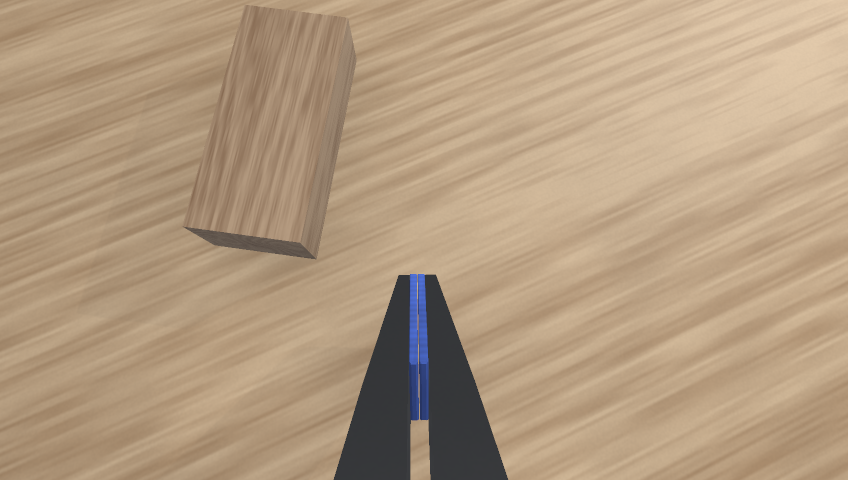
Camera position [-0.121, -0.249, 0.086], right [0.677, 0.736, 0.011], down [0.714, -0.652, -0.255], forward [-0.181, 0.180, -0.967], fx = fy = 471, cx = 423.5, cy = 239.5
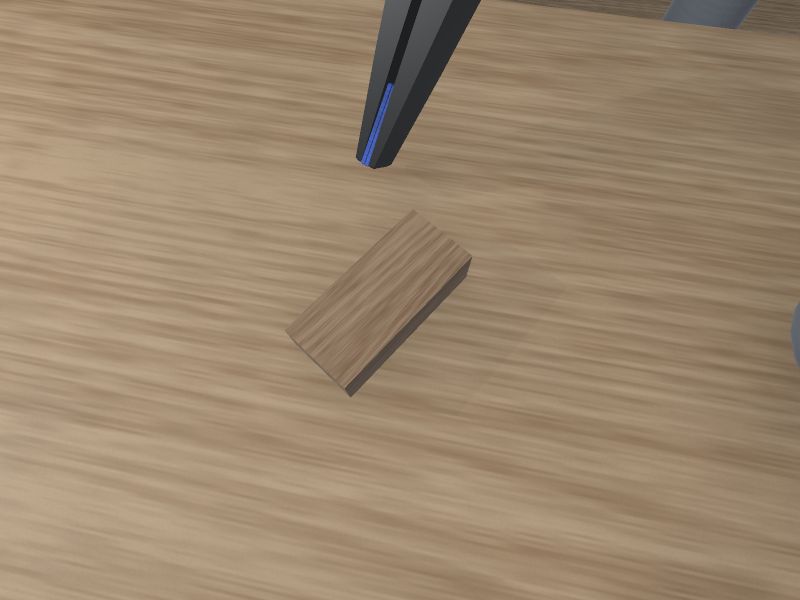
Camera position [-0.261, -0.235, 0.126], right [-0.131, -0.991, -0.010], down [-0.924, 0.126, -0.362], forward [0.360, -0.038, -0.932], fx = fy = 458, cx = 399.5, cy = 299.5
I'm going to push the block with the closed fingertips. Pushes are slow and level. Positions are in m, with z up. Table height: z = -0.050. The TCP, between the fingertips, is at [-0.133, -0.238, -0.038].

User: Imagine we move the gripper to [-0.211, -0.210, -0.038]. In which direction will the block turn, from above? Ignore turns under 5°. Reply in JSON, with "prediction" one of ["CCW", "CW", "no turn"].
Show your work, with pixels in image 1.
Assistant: The push goes from [417, 299] to [313, 47].
In image 1, it goes mostly up.
The center of mass is at [280, 132].
The push's line passes right of the center of mass.
Pushing up, right of the center of mass, turns it counterclockwise.
Answer: {"prediction": "CCW"}

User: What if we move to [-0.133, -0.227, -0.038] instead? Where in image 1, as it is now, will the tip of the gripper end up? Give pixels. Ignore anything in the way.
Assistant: [447, 271]
